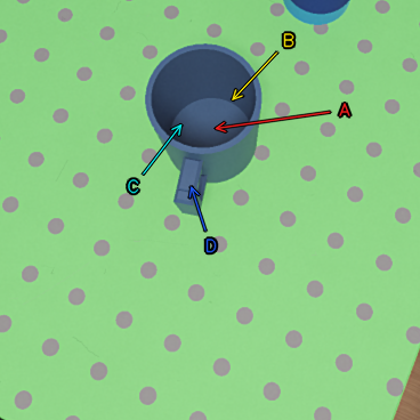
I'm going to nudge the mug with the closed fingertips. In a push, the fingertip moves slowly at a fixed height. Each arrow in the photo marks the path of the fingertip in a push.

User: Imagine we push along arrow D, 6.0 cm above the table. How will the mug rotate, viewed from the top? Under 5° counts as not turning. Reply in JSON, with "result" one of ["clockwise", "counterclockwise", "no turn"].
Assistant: {"result": "clockwise"}
